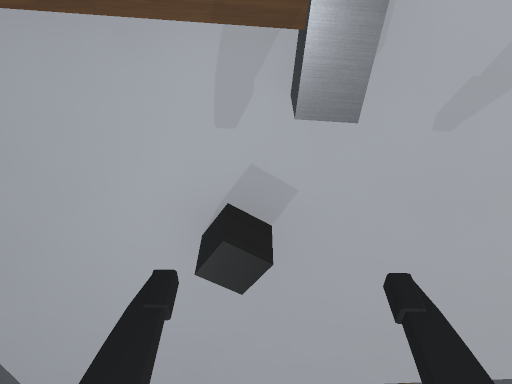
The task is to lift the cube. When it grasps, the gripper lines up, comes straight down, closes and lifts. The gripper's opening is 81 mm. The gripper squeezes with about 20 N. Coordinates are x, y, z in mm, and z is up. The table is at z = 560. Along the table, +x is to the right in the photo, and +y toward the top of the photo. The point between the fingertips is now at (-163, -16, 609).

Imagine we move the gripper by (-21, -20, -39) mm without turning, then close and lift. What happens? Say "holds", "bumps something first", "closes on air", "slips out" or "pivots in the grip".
holds

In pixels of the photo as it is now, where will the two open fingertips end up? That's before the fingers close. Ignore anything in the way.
(157, 242) and (314, 244)

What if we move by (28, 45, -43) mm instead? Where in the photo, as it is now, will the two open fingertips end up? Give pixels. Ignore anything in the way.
(250, 124) and (446, 126)

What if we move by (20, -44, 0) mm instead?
(233, 339) and (407, 341)

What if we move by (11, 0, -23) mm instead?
(211, 236) and (394, 239)

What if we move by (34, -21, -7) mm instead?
(262, 296) and (446, 299)

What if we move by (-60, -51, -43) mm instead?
(99, 275) and (240, 277)

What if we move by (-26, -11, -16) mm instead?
(130, 265) and (311, 268)
